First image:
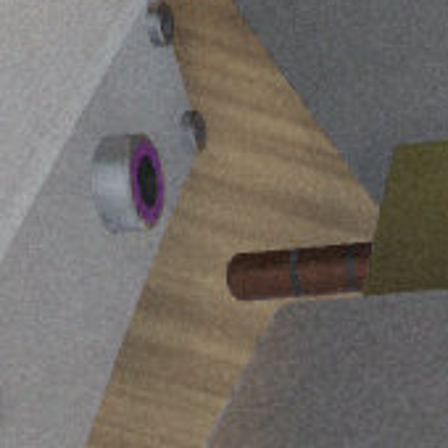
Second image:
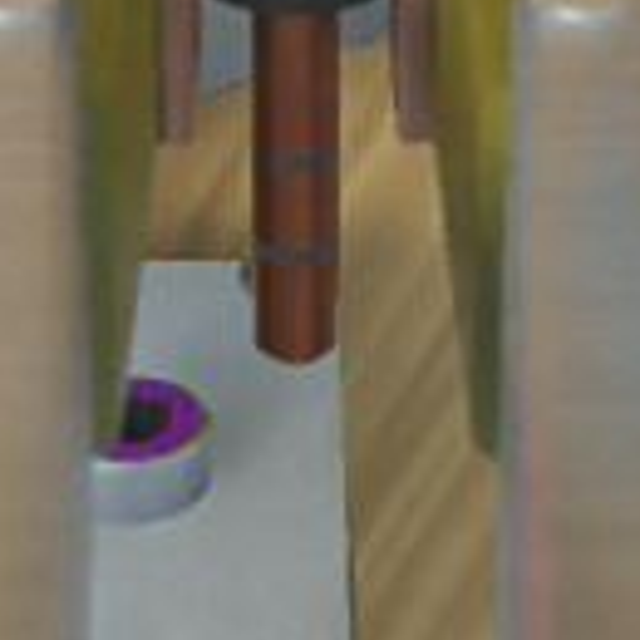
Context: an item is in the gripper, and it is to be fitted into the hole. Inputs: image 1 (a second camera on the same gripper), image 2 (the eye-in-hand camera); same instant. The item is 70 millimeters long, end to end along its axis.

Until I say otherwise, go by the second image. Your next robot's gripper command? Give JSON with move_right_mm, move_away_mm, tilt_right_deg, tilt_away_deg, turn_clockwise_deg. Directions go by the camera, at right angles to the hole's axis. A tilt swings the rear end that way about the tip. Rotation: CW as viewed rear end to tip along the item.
{"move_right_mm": -12.7, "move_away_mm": 5.7, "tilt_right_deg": 0, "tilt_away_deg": 0, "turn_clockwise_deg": 0}
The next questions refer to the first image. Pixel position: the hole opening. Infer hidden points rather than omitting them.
(147, 181)
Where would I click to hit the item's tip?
(232, 278)
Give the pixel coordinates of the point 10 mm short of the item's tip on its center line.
(303, 272)
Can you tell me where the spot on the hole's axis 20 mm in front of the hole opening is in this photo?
(290, 167)
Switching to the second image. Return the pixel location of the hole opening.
(129, 418)
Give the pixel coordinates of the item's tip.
(295, 349)
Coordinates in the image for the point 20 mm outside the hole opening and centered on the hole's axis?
(123, 189)
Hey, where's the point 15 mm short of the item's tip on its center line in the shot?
(295, 169)
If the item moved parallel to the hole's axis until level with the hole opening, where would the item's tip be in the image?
(295, 457)
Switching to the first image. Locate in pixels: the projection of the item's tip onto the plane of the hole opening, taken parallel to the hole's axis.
(166, 283)
